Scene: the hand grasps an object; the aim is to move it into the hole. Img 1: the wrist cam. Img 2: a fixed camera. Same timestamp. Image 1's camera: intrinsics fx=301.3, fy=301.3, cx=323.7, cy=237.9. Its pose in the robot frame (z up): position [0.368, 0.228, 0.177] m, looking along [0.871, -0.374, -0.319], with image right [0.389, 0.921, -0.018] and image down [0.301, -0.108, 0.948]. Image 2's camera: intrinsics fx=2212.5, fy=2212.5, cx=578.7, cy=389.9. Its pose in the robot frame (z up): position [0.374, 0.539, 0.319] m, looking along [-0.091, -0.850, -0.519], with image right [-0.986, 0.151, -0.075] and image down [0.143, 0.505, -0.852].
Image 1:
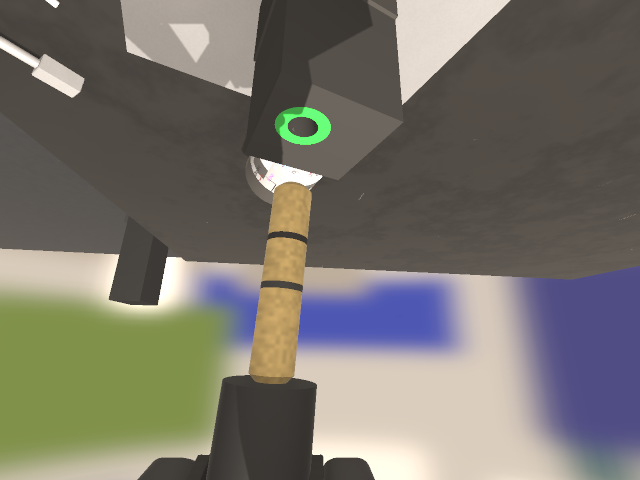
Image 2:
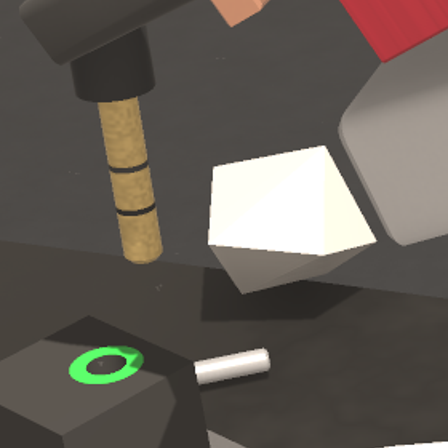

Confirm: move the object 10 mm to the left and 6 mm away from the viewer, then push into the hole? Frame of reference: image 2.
No. Tilt the object's back end 3° toward the viewer, pivoting on its tip. Then make that move, and guide it straight in.
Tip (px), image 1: [293, 188]
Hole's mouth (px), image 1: [302, 127]
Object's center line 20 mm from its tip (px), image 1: [279, 307]
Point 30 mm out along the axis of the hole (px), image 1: [296, 253]
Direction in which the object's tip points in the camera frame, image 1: [0.07, -0.95, 0.32]
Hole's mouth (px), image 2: [106, 364]
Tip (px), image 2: [144, 258]
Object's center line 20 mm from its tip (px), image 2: [125, 146]
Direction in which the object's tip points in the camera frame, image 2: [0.06, 0.88, 0.47]
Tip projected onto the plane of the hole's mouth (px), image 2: [166, 369]
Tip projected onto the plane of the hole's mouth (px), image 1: [299, 88]
